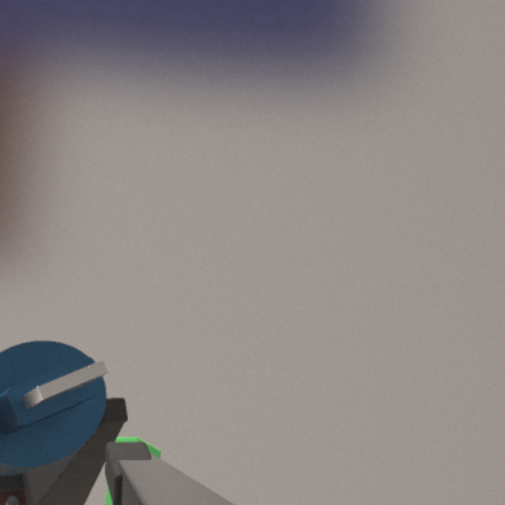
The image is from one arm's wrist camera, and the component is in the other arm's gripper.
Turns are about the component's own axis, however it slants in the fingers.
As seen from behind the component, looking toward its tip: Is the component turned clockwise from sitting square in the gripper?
yes
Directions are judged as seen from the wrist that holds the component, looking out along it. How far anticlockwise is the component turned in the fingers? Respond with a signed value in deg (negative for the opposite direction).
-19
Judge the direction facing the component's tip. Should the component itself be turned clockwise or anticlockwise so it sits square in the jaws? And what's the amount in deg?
clockwise, 19°
